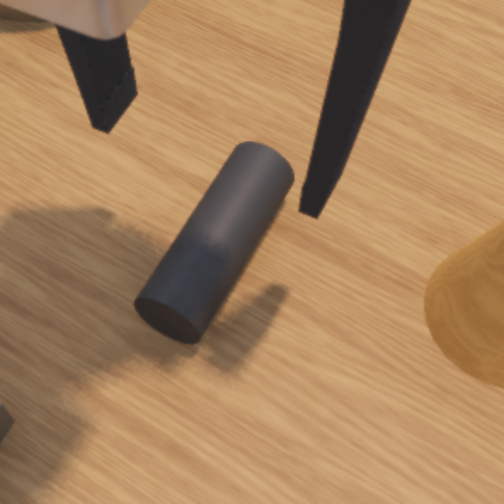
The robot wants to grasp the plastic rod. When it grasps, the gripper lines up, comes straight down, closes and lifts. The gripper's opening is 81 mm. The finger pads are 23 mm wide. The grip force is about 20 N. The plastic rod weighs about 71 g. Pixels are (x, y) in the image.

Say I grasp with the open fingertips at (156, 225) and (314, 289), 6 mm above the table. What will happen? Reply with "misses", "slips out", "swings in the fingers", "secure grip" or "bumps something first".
secure grip
